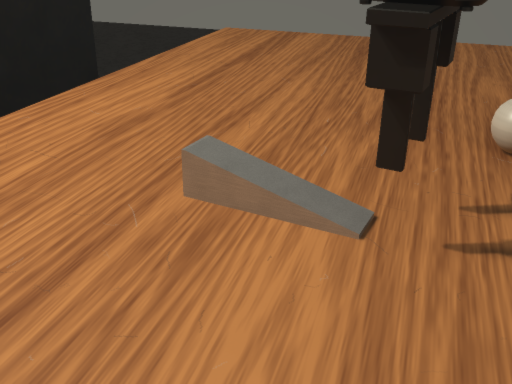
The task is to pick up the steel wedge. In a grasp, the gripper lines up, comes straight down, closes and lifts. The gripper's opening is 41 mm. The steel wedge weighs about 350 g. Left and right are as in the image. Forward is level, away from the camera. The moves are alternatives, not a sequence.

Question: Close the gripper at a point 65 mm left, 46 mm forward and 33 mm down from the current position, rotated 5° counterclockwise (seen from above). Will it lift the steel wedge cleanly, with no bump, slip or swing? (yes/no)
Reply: no

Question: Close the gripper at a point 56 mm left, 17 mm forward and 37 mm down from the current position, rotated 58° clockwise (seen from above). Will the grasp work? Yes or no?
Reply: No

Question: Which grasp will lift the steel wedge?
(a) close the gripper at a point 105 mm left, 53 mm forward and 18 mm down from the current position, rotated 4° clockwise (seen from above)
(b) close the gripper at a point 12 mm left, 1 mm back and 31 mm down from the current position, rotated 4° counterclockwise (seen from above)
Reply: (a)

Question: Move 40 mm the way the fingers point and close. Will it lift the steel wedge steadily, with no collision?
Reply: No

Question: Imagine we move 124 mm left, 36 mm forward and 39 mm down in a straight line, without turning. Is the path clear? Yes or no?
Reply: No

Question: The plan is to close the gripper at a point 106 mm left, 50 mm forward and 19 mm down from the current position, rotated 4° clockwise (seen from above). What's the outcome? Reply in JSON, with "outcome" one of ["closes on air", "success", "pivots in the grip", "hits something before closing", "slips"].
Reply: {"outcome": "success"}

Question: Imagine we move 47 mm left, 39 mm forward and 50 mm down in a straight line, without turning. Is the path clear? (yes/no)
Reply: no

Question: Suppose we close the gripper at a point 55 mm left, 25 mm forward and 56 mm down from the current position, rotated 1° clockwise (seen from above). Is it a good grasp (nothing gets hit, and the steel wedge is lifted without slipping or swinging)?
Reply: No.
